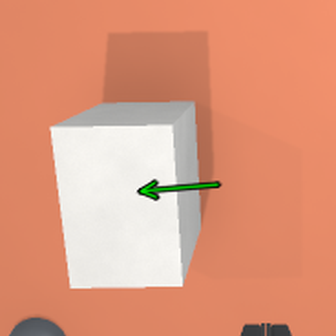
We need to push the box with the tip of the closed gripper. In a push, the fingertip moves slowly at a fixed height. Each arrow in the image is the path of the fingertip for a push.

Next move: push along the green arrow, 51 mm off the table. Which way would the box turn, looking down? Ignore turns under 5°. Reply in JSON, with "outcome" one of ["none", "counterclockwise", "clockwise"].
{"outcome": "none"}
